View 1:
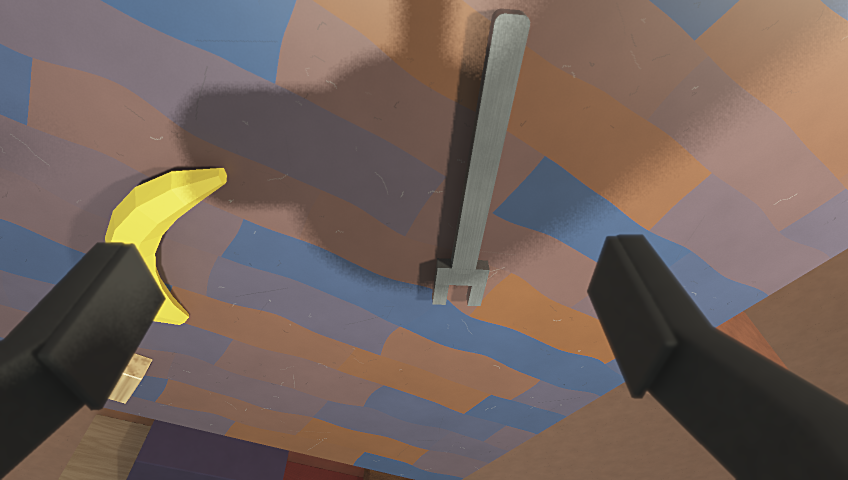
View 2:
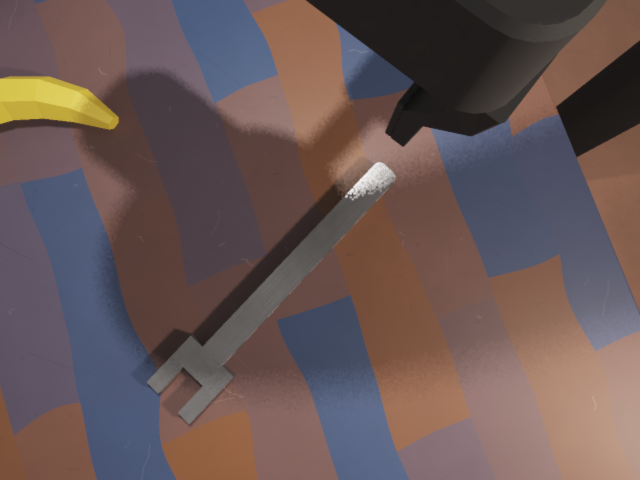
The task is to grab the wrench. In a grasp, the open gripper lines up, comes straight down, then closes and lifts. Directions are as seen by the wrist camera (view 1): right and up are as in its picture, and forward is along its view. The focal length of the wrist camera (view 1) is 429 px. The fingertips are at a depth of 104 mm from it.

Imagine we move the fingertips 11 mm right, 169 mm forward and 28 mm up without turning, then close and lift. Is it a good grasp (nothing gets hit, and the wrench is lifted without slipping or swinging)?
Yes.

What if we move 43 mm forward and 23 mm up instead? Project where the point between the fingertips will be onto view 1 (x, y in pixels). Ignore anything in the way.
(389, 193)

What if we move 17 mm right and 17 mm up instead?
(446, 196)
